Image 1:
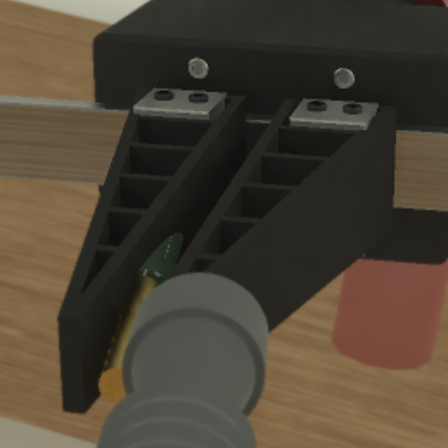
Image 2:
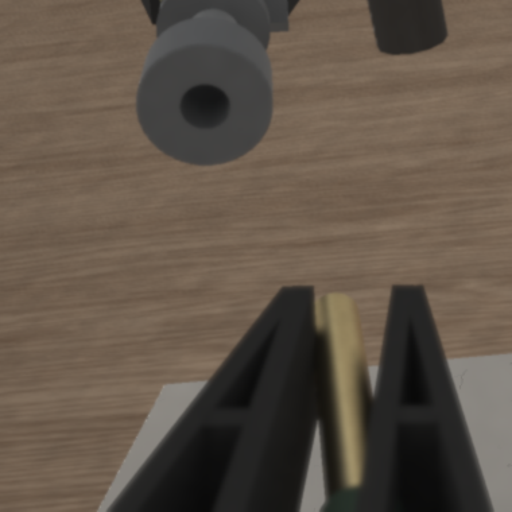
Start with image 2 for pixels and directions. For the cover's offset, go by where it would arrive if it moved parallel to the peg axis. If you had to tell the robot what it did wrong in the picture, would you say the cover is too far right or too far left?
I'd say it's too far left.
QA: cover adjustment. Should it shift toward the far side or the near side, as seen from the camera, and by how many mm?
Far side, 19 mm
